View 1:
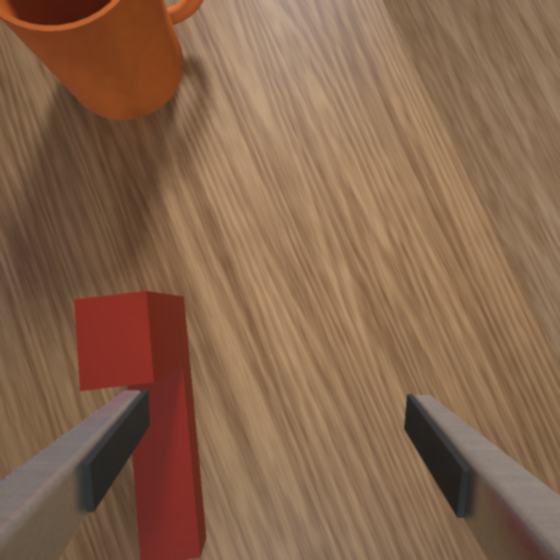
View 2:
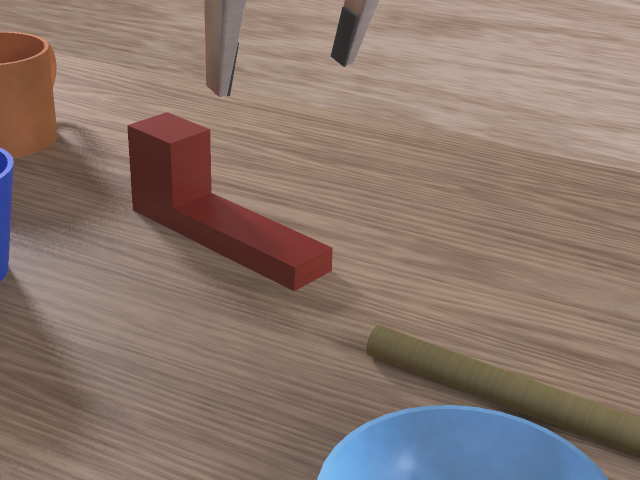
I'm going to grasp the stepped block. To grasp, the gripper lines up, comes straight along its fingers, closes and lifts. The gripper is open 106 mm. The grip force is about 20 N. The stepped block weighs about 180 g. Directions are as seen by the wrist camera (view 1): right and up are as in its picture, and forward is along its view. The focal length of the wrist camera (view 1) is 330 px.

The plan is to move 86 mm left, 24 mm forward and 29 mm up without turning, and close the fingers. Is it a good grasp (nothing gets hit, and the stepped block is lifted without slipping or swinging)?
No.

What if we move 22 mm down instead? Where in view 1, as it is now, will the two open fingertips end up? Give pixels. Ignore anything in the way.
(149, 461) and (404, 465)

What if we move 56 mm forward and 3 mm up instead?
(187, 364) and (368, 367)

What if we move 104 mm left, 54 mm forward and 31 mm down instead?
(6, 425) and (189, 427)

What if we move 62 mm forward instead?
(190, 367) and (365, 370)

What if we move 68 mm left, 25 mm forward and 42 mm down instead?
(32, 473) and (248, 477)

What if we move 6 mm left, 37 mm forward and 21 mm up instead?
(166, 340) and (367, 343)

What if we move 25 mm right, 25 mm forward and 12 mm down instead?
(220, 412) and (436, 415)
